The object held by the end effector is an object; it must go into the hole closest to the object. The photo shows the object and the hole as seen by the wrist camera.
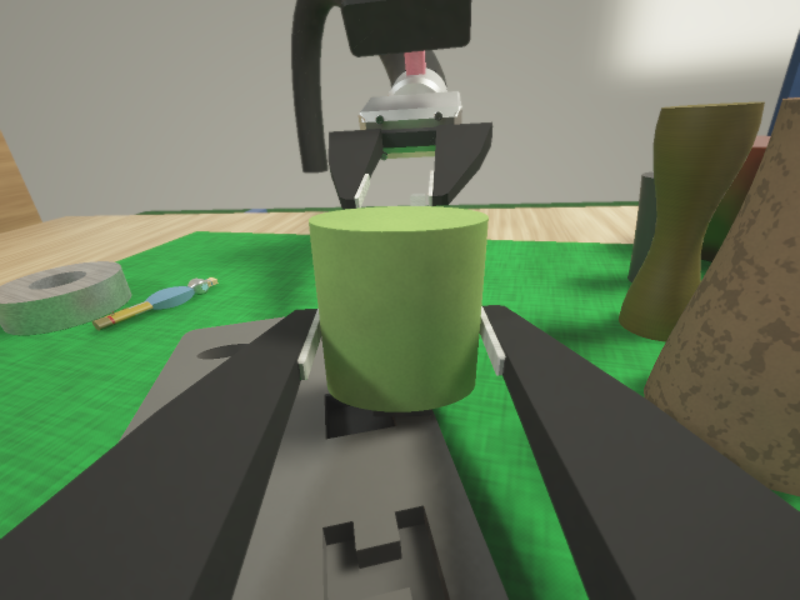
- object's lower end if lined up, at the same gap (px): (358, 407)
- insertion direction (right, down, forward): [0.06, 0.90, 0.43]
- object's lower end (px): (401, 398)
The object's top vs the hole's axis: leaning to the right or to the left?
right
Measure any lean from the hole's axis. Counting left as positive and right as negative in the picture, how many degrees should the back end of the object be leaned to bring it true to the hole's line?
3°
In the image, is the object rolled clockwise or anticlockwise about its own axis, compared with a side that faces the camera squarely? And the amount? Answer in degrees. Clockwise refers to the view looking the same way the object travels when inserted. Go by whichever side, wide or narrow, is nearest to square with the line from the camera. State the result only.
0°
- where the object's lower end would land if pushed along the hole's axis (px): (401, 400)
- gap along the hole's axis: 0.6 mm
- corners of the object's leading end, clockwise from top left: (376, 383), (425, 382), (429, 415), (374, 416)
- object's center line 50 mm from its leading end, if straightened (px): (389, 239)
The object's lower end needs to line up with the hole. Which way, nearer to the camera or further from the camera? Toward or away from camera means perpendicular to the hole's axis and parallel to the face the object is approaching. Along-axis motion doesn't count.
nearer
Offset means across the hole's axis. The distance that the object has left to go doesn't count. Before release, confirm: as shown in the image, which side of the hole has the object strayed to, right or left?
Right
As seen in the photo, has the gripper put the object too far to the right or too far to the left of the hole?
It has put it too far to the right.
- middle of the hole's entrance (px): (358, 409)
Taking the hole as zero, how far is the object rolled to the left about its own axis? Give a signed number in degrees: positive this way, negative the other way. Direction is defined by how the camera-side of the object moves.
10
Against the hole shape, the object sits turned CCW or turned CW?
CW
